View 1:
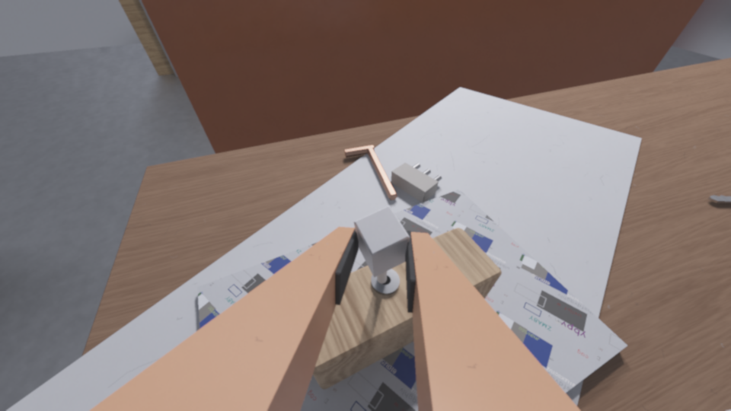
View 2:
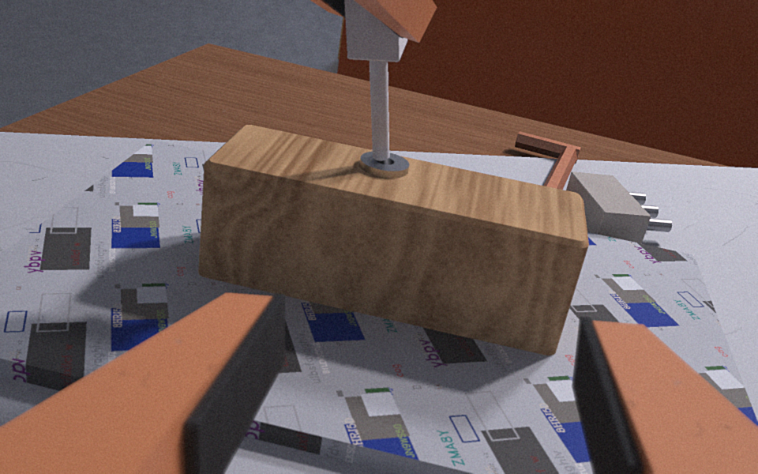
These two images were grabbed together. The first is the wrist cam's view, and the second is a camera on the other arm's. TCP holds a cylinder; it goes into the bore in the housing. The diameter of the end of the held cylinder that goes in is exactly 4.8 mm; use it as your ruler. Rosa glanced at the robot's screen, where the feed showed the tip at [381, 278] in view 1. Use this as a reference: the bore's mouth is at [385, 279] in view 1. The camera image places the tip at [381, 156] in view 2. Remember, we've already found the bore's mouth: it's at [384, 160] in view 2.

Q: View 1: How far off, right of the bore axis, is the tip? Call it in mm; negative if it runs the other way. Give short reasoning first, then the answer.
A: Tip at [381, 278], bore at [385, 279]
Gap along the axis ≈ 0.7 mm
Pushed straight in, it lands at [381, 279]
Its miss has a component of 3.6 px left
Scale that way ≈ 2.04 px/mm
Offset = 3.6 / 2.04 = 1.8 mm
Answer: -1.8

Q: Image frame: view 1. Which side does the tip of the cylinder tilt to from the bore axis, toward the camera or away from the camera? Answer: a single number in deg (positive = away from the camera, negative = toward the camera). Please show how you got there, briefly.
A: If it were straight, the cylinder would be seen about 29° from end-on
It's seen about 16° from end-on
Its top leans 29 - 16 = 13° toward the camera, so its tip points away from the camera
Answer: 13
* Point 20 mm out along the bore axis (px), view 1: [387, 257]
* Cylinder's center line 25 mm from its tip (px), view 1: [381, 261]
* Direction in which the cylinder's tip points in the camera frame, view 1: [0.06, 0.52, 0.85]
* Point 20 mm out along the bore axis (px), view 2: [396, 92]
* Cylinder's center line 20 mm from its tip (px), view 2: [379, 91]
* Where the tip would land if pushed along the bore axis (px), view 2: [380, 158]

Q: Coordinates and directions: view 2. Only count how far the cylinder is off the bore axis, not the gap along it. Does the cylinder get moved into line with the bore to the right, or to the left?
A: right

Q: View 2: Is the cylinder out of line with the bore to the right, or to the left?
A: left

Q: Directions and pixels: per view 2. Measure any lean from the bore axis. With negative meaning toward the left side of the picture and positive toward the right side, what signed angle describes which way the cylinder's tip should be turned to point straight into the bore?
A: -9°
